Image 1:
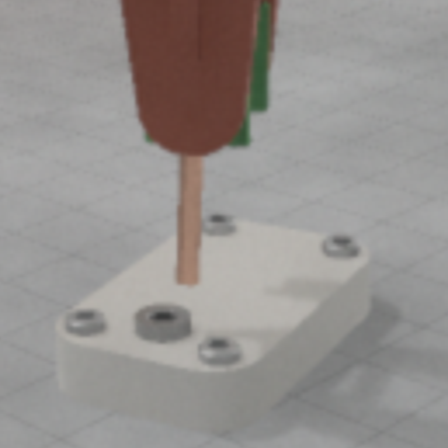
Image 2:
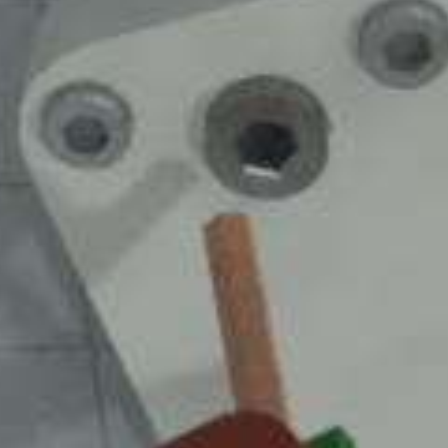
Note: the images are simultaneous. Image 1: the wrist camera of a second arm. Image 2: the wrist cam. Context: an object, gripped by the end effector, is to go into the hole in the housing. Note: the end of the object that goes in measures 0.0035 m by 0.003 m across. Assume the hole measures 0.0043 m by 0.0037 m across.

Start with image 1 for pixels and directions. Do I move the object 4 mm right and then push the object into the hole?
No. That move goes the wrong way. Tilt the object's tail end 3° left and 17° toward the camera, pivoting on its tip. Shift the object 4 mm left. Then push it straight in.
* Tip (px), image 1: [187, 284]
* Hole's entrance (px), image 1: [162, 315]
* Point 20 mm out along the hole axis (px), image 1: [159, 190]
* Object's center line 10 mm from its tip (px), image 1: [189, 217]
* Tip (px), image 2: [226, 225]
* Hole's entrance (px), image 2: [266, 149]
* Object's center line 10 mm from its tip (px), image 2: [249, 344]
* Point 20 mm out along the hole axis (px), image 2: [260, 337]
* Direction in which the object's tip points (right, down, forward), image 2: [-0.17, -0.83, 0.53]
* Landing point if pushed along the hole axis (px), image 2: [229, 182]
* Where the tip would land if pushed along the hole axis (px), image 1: [188, 314]
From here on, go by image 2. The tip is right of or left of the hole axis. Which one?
Left
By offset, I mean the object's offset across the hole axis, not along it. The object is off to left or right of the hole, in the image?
Left
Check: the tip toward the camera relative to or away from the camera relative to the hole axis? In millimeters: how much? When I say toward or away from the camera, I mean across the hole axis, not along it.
3 mm away
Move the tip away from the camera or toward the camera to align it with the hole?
Toward
